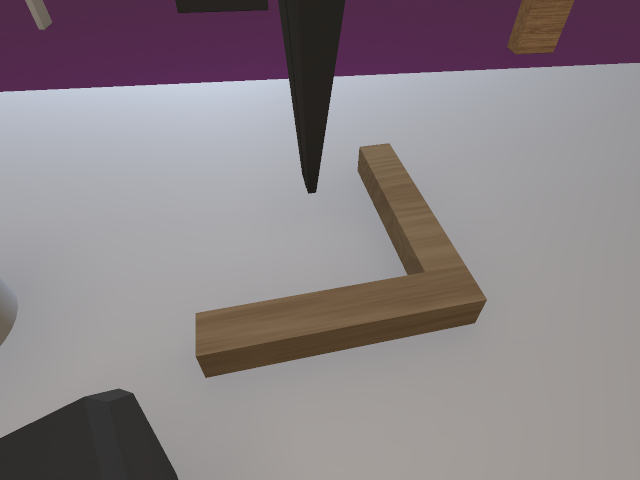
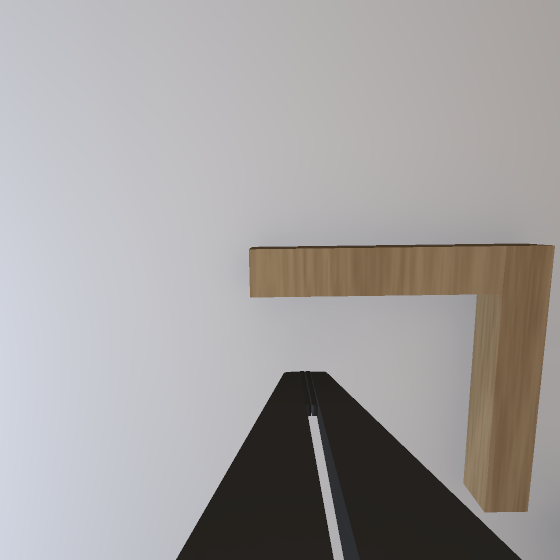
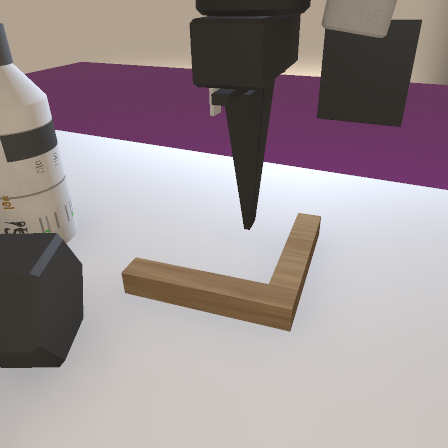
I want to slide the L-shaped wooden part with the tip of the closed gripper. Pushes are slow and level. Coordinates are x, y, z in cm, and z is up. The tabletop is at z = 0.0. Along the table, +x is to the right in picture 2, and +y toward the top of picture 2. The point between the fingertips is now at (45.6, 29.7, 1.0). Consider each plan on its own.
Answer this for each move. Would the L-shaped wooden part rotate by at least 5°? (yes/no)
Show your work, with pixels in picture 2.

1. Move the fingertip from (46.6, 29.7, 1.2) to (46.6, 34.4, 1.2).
Center of mass: (444, 328)
Path: (331, 377) to (333, 255)
Looking along the push, its line passes 4.4 cm left of the center of mass.
Pushing on the left turns it clockwise.
Answer: yes

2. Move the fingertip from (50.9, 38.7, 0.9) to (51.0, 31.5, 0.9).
Center of mass: (444, 328)
Path: (455, 134) to (443, 328)
The line of the push goes through the center of mass.
That leaves almost no lever to turn it.
Answer: no

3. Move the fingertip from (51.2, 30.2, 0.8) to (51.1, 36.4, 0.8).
Center of mass: (444, 328)
Path: (445, 360) to (455, 198)
Looking along the push, its line passes 0.1 cm right of the center of mass.
That leaves almost no lever to turn it.
Answer: no

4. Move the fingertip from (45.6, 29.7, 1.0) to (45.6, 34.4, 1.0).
Center of mass: (444, 328)
Path: (304, 375) to (304, 255)
Looking along the push, its line passes 5.5 cm left of the center of mass.
Pushing on the left turns it clockwise.
Answer: yes

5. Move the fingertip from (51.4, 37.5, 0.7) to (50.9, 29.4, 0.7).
Center of mass: (444, 328)
Path: (462, 169) to (435, 378)
The line of the push goes through the center of mass.
That leaves almost no lever to turn it.
Answer: no
